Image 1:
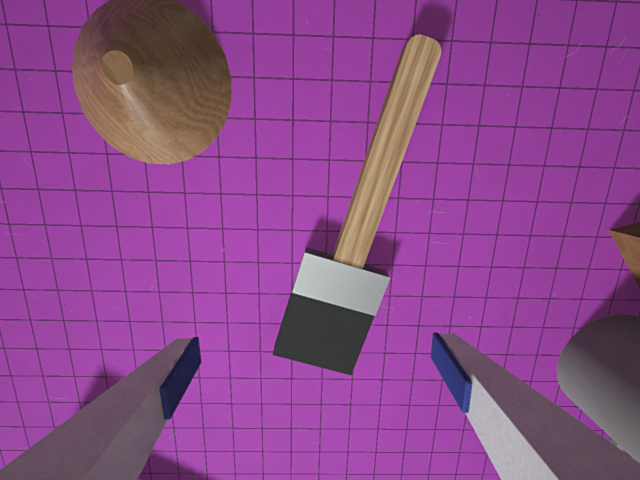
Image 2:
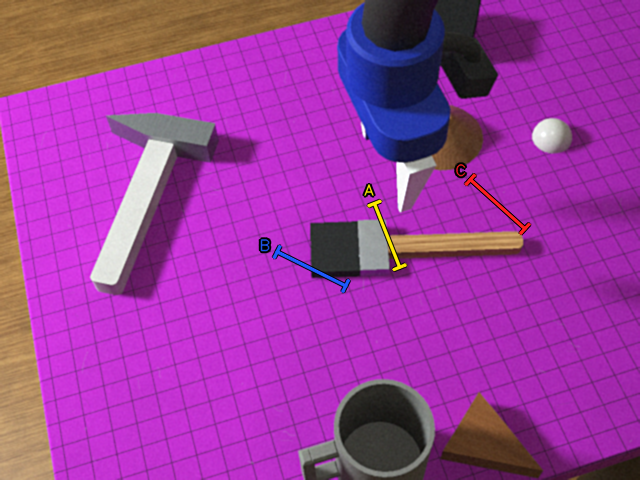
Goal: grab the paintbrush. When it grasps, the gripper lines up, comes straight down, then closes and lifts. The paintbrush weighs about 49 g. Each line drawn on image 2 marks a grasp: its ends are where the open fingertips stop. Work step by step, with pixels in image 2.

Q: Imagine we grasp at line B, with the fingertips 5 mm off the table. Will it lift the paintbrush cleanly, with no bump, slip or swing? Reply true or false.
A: Open fingertips: (277, 251) and (345, 285)
Way in: clear.
The fingers overlap it by 7 mm from their tips.
They meet a corner or a slope.
That's too steep for friction to hold.
Answer: false
